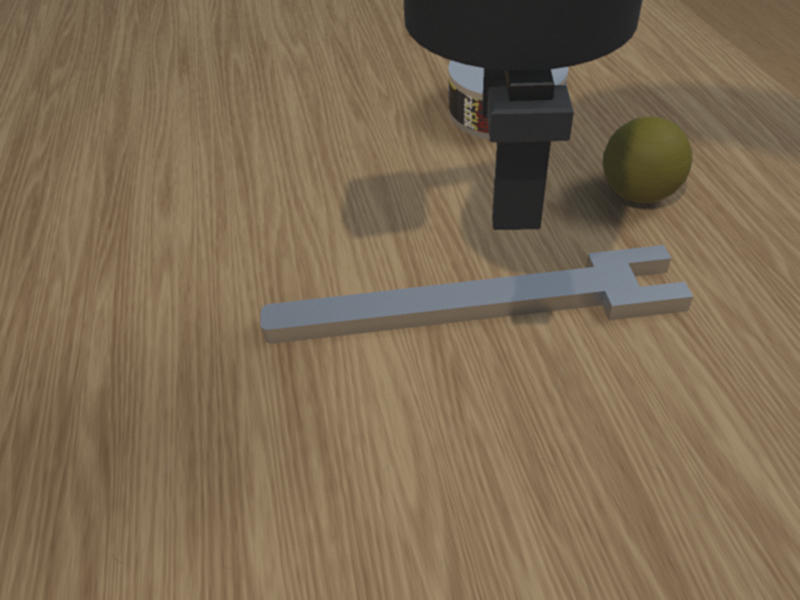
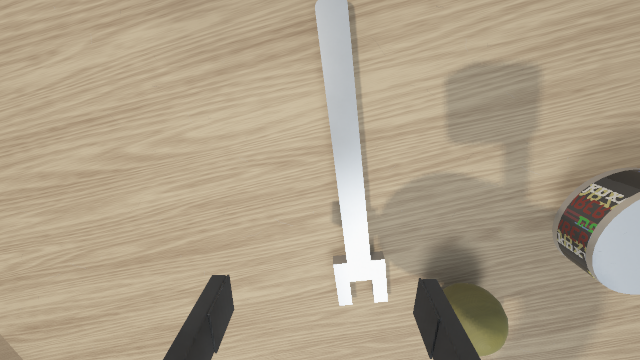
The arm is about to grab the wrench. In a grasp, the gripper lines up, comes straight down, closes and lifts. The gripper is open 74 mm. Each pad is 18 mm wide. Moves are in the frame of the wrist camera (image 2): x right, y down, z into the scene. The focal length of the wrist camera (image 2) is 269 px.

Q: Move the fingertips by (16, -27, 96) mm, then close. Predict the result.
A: It's held firmly, and lifts cleanly.

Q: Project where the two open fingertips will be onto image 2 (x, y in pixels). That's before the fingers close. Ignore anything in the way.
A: (294, 204) and (391, 205)

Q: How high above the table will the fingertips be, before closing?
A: 7 mm
